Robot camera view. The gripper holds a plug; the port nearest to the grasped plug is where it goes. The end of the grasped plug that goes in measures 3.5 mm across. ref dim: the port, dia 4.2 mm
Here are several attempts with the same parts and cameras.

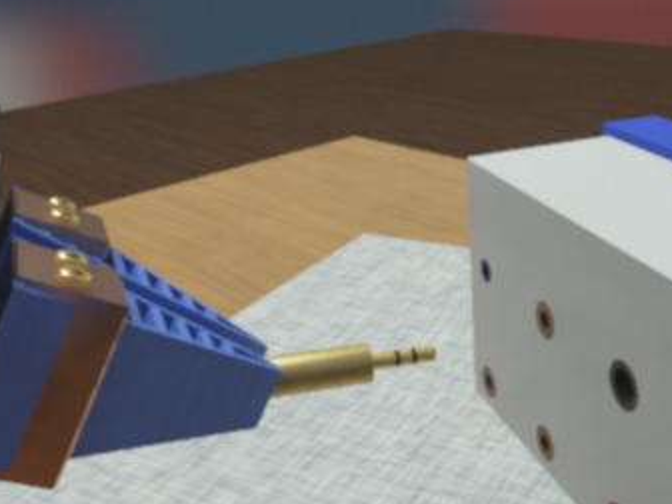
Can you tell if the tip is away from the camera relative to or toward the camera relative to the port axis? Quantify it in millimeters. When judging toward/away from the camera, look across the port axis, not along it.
Toward, 3 mm
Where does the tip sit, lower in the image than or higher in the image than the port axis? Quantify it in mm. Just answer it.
Lower, 2 mm
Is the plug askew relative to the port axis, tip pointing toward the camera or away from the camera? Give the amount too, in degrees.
Toward, 2 deg
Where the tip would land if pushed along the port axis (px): (551, 326)

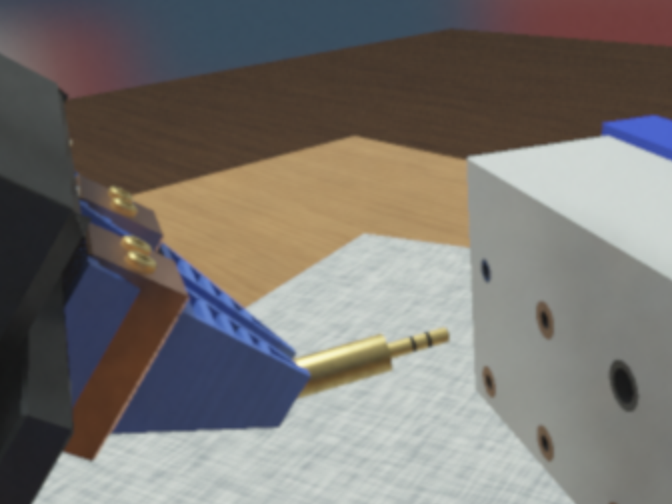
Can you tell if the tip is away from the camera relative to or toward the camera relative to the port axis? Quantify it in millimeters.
Away, 2 mm
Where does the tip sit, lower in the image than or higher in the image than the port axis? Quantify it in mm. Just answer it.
Higher, 2 mm
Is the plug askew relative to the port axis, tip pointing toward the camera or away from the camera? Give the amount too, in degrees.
Toward, 4 deg
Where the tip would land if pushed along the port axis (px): (539, 314)

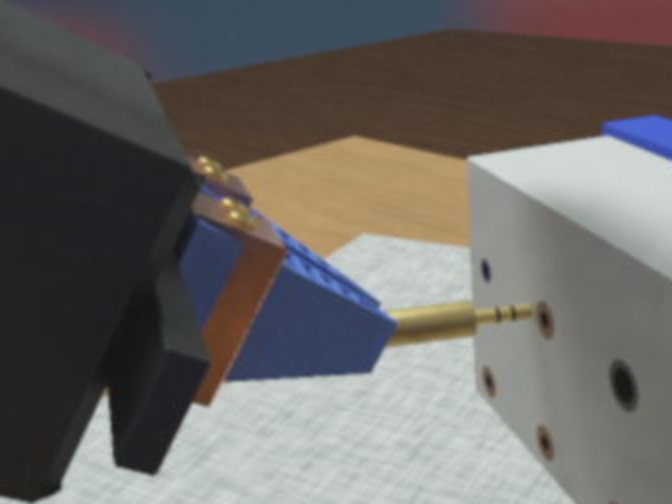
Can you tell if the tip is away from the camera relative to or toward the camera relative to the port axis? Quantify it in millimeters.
Away, 5 mm
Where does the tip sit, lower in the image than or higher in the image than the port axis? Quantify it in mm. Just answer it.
Higher, 3 mm
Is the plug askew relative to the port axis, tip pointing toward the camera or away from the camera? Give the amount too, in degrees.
Toward, 6 deg
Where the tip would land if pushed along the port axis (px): (532, 310)

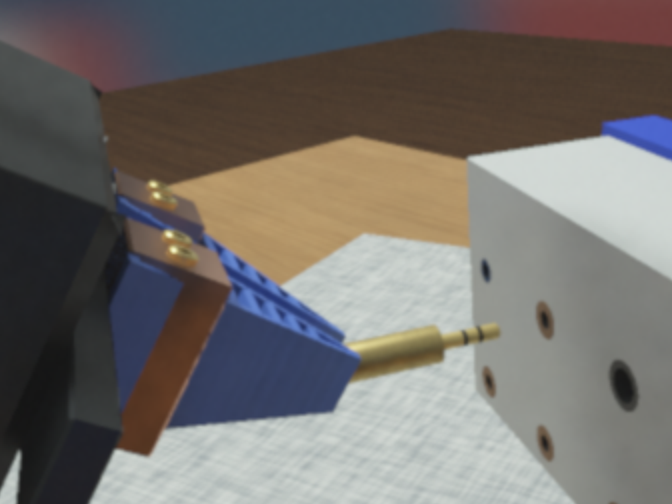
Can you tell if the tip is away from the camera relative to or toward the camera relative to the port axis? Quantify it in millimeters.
0 mm
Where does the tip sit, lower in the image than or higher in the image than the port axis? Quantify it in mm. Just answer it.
0 mm
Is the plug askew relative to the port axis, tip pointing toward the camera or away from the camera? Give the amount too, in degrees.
0 deg
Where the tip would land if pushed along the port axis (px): (545, 320)

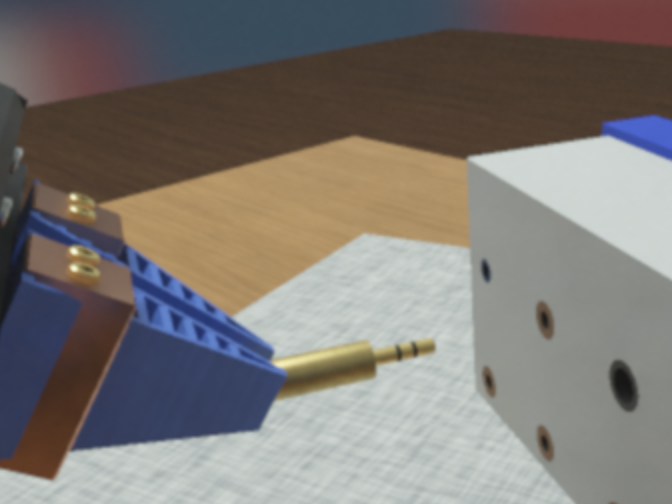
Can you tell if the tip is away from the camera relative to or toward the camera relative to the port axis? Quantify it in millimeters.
0 mm
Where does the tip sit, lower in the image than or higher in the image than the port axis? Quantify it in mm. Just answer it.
0 mm
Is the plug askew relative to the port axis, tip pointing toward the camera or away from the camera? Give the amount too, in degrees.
0 deg
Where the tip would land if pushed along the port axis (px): (545, 320)

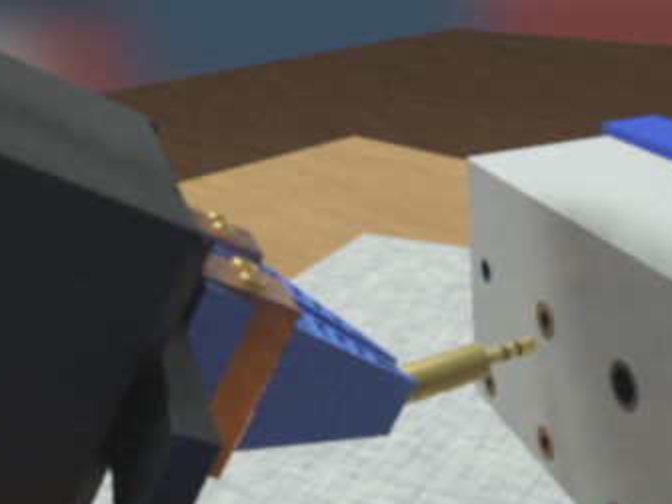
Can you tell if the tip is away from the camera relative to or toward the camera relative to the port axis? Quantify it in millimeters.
Away, 6 mm
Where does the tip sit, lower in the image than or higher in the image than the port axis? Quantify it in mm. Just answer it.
Lower, 4 mm
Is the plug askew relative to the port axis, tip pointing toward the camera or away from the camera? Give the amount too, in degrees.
Away, 7 deg
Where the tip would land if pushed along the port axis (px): (539, 342)

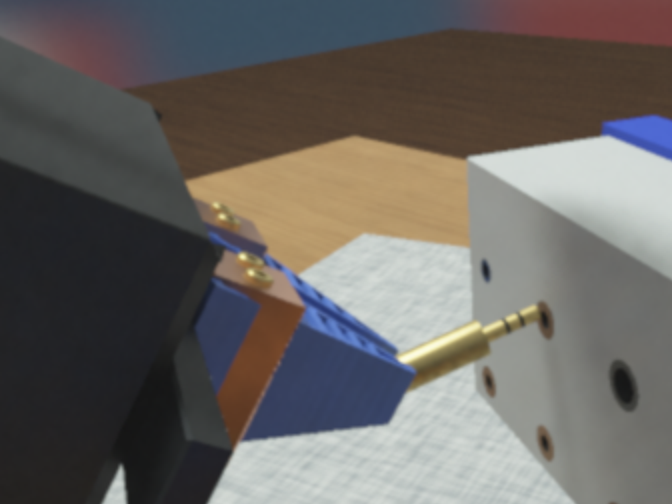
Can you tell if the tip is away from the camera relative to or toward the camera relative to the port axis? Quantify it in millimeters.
0 mm
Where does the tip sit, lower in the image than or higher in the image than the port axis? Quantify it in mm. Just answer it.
Higher, 2 mm
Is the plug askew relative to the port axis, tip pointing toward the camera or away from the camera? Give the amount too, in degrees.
Toward, 7 deg
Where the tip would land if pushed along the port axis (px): (542, 310)

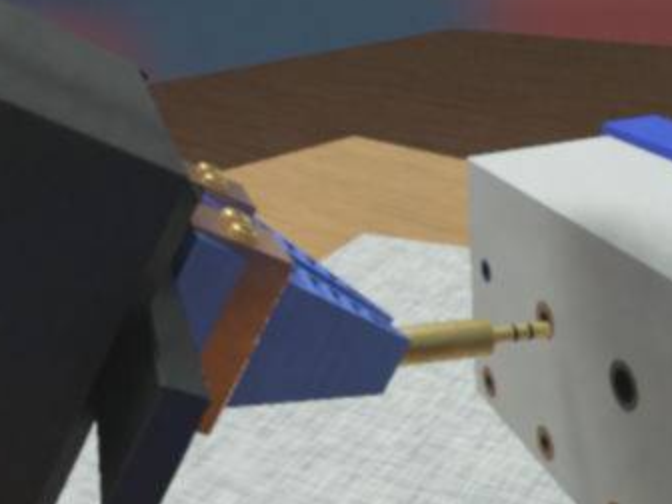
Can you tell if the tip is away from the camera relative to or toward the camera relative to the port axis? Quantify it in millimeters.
Toward, 4 mm
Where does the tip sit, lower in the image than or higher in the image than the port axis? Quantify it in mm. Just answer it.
Lower, 2 mm
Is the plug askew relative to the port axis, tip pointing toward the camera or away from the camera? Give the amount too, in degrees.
Toward, 1 deg
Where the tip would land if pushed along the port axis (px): (555, 328)
